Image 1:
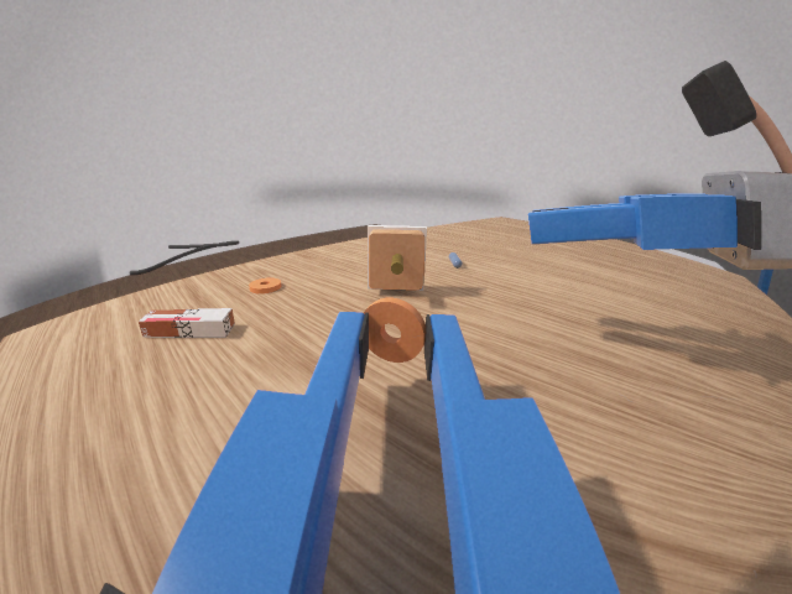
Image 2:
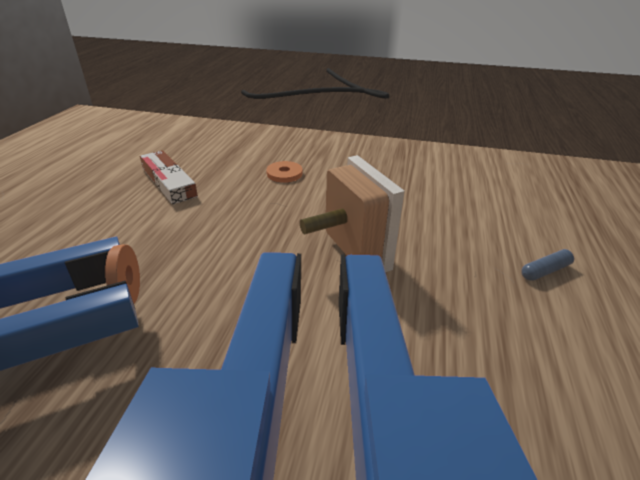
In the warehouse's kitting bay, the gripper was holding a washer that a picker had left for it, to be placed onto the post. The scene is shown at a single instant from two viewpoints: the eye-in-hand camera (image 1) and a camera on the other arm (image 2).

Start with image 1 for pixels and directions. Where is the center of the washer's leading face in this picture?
(394, 328)
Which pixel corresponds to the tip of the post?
(397, 268)
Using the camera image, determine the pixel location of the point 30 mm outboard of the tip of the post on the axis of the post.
(396, 282)
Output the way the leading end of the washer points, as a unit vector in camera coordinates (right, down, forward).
[0.35, -0.37, 0.86]
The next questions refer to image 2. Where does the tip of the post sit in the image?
(302, 227)
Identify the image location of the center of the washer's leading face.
(129, 275)
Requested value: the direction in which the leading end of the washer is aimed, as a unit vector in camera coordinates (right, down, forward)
[0.99, -0.10, 0.09]
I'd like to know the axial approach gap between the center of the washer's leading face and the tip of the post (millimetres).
92
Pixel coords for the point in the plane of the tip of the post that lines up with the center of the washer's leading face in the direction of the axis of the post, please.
(302, 228)
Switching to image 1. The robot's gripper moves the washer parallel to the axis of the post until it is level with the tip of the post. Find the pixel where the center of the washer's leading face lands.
(397, 269)
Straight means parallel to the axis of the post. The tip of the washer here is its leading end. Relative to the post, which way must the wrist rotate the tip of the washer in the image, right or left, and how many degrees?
Left, 19 degrees
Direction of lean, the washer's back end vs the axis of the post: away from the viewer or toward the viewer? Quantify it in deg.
3° away
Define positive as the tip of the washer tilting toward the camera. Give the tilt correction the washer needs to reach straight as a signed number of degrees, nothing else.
-3
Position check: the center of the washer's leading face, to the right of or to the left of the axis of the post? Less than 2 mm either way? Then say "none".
none
